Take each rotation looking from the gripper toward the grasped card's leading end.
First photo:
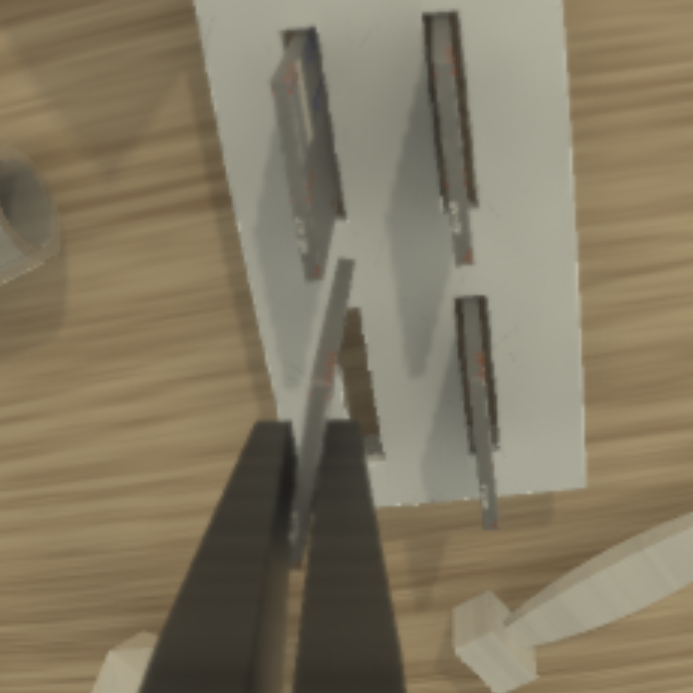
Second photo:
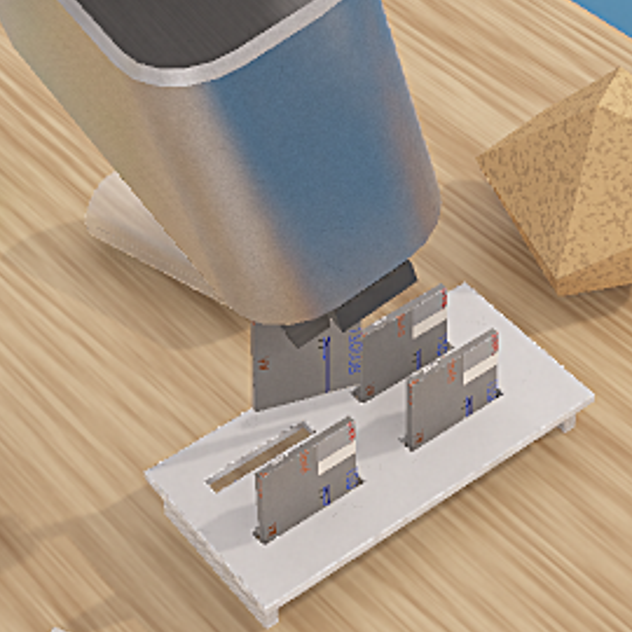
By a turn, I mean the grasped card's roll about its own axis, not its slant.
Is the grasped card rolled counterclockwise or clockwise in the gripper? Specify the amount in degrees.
clockwise, 12°
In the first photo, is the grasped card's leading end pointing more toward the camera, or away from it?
away
